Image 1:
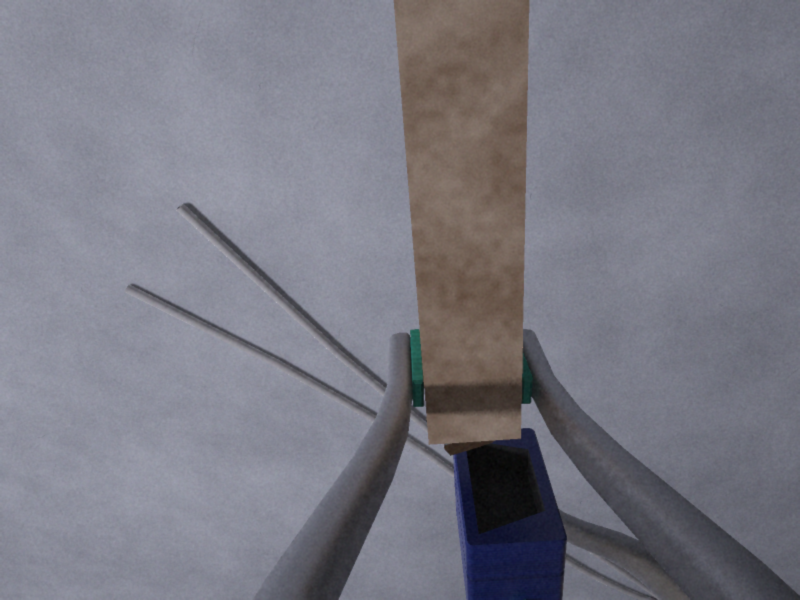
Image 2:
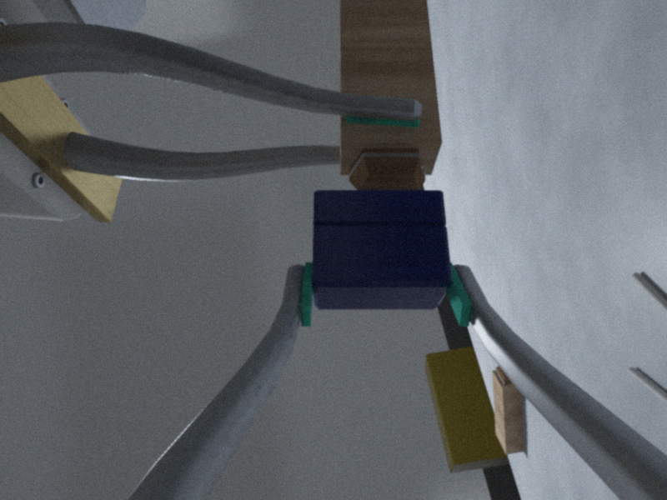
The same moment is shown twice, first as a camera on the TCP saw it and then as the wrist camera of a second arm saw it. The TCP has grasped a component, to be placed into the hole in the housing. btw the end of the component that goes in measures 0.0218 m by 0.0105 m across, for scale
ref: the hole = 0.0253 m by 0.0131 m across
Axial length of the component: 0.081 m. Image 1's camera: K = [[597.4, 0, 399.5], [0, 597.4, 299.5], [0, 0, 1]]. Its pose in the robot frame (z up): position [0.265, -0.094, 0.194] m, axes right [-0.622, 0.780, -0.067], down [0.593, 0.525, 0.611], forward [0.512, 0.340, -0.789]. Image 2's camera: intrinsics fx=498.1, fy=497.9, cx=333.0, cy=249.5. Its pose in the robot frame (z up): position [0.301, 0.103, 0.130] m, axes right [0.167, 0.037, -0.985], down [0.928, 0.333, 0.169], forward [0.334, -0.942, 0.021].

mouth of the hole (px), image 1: (503, 480)
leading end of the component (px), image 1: (467, 423)
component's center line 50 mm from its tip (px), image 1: (458, 180)
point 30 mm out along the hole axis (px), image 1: (503, 356)
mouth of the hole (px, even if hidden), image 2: (375, 207)
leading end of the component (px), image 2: (389, 182)
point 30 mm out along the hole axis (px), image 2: (372, 111)
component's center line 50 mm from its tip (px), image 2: (382, 45)
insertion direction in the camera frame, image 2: [0.00, 0.91, -0.41]
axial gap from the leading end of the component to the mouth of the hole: 11 mm
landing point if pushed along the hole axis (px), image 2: (391, 219)
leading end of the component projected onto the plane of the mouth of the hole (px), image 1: (469, 465)
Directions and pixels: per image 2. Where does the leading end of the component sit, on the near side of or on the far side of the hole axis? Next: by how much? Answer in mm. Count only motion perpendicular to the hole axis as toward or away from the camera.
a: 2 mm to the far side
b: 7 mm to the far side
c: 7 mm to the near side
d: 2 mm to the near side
b
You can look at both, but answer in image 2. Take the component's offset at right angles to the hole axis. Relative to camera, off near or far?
Far
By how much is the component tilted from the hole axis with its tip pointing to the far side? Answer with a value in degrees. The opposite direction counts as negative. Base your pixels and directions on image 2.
0
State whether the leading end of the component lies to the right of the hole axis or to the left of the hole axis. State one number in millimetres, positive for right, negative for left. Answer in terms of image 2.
4
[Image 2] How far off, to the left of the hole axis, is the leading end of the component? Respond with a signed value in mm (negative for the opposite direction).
-4
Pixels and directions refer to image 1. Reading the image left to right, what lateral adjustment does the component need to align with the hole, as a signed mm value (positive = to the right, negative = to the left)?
+7 mm
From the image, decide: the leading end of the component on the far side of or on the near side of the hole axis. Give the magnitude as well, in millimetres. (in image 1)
far side, 4 mm
